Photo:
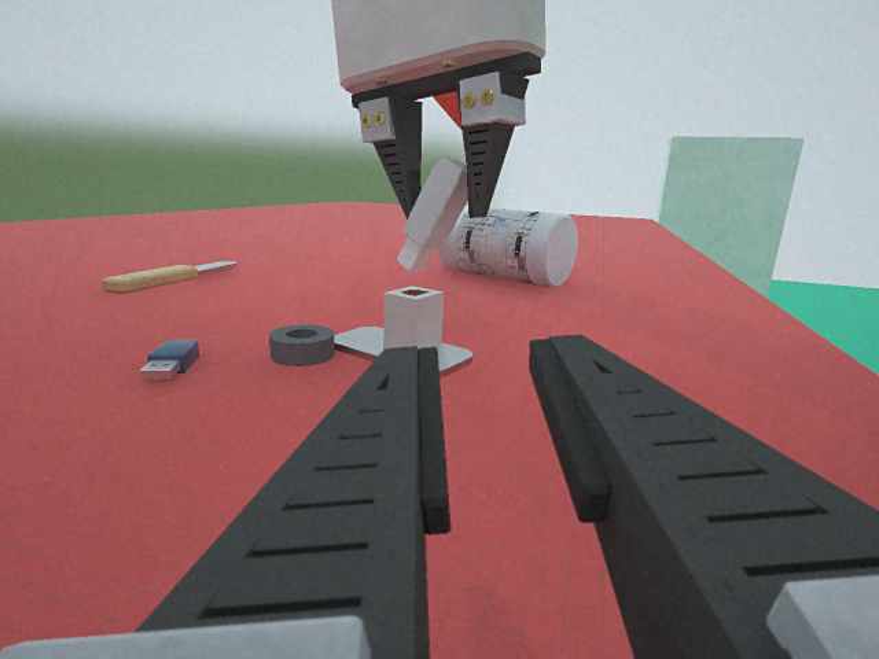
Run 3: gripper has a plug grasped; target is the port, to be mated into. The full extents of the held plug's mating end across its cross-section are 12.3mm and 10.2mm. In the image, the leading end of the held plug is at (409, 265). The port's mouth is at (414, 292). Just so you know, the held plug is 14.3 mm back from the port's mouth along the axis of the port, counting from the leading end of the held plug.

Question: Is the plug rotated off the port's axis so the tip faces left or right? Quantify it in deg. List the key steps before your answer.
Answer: Tip at (409, 265)
50 mm back along its center line: (457, 170)
If it were straight, that would be at (411, 155)
The difference has a component of 45.6 px right
At about 2.24 px/mm, that's 45.6 / 2.24 = 20.4 mm
Its rear end leans asin(20.4 / 50) = 24° that way, so its tip points left
Final answer: left, 24°
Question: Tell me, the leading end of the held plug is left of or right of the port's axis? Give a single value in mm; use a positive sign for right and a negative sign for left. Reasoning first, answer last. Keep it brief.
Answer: Tip at (409, 265), port at (414, 292)
Gap along the axis ≈ 14.3 mm
Pushed straight in, it lands at (408, 293)
Its miss has a component of 5.3 px left
Scale that way ≈ 2.02 px/mm
Offset = 5.3 / 2.02 = 2.6 mm
Final answer: -2.6
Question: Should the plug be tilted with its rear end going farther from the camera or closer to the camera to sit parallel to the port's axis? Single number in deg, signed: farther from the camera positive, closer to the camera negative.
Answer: 14
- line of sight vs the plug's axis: 69°
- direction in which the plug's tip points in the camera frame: [-0.45, 0.78, 0.44]
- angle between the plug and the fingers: 34°
